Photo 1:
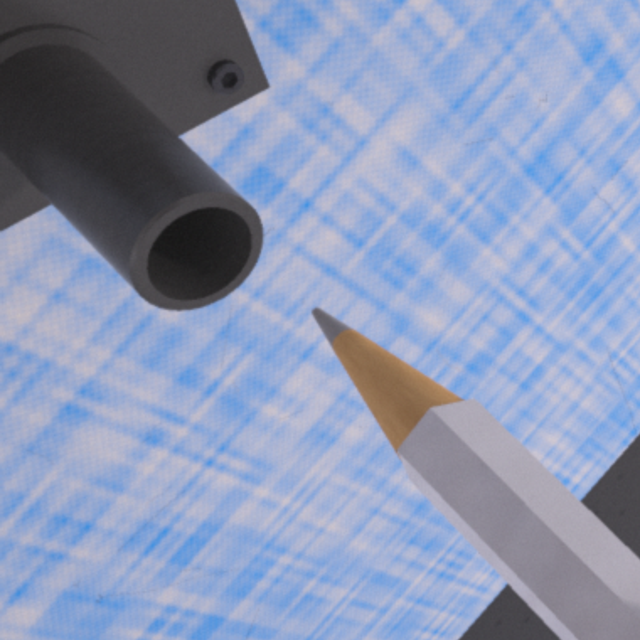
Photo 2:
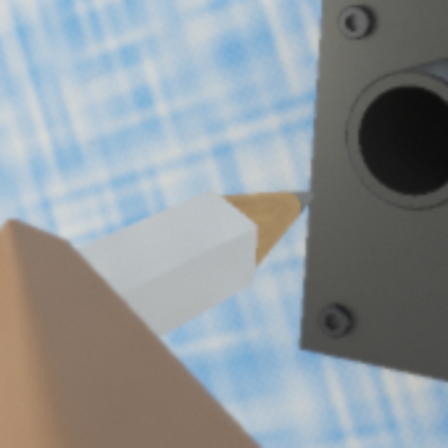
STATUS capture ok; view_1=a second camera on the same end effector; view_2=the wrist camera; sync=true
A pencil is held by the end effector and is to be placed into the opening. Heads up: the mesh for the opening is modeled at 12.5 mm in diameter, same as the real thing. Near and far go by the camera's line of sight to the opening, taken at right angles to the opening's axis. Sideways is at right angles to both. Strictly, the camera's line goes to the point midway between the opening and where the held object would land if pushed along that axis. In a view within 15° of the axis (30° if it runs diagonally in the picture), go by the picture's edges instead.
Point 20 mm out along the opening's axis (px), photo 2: [339, 167]
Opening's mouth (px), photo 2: [410, 140]
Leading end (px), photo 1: [316, 311]
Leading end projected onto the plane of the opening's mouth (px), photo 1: [217, 216]

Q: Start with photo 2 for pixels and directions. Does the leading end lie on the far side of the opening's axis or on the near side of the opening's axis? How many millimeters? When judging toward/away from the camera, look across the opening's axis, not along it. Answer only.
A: 5 mm to the far side

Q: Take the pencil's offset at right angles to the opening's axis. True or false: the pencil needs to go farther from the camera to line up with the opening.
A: False
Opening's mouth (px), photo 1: [201, 254]
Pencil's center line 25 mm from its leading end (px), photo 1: [452, 449]

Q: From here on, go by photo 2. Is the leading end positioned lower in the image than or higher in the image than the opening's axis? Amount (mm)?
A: 2 mm lower

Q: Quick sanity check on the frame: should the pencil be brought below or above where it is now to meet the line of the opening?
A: Above
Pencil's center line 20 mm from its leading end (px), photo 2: [224, 238]
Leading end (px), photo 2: [308, 195]

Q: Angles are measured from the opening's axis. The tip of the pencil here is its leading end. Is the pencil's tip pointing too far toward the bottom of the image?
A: No
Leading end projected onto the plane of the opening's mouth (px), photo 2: [378, 168]
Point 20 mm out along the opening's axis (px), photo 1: [302, 355]
